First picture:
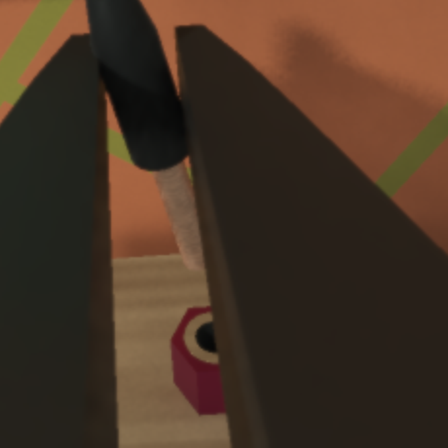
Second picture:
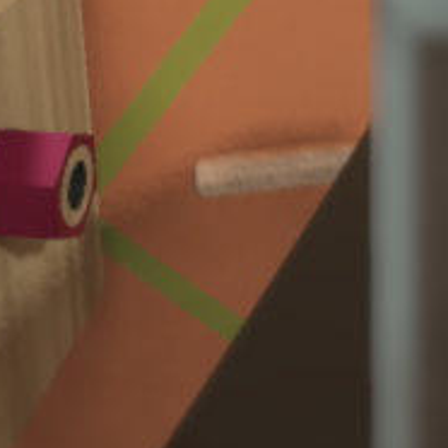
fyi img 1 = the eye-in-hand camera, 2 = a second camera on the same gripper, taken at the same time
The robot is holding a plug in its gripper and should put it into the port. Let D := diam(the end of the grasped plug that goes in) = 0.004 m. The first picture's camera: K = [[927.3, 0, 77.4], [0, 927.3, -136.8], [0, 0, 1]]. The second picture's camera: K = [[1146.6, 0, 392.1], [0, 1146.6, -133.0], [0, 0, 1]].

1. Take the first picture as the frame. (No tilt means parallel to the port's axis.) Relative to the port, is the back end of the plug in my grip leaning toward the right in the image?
No

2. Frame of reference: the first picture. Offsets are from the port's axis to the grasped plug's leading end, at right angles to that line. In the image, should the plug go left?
No

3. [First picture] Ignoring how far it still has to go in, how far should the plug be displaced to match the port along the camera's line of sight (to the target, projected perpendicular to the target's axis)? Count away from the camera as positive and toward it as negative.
-1.0 mm
